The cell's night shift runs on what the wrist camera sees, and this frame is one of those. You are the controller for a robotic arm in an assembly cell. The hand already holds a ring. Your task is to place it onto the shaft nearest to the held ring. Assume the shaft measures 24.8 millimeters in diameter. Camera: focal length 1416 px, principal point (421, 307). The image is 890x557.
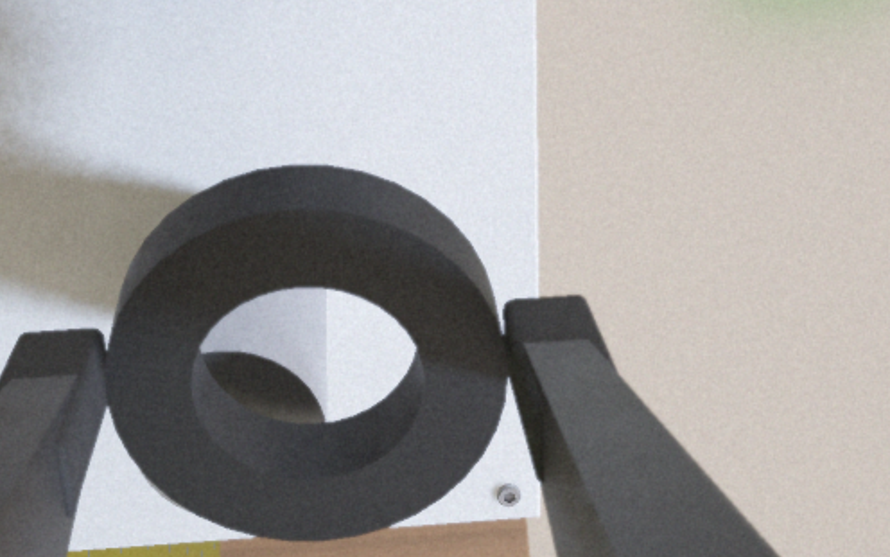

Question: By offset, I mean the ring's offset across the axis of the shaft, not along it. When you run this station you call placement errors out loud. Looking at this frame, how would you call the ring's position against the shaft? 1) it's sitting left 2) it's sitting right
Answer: 2

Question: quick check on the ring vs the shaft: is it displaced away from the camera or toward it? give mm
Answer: toward the camera, 20 mm

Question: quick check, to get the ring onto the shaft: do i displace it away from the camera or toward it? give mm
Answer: away from the camera, 20 mm

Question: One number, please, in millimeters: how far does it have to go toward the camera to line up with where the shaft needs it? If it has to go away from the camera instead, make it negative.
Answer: -20 mm

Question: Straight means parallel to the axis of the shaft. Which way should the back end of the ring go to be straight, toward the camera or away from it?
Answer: Toward the camera, by 6°.

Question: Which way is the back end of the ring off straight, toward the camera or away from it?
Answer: Away from the camera, by 6°.
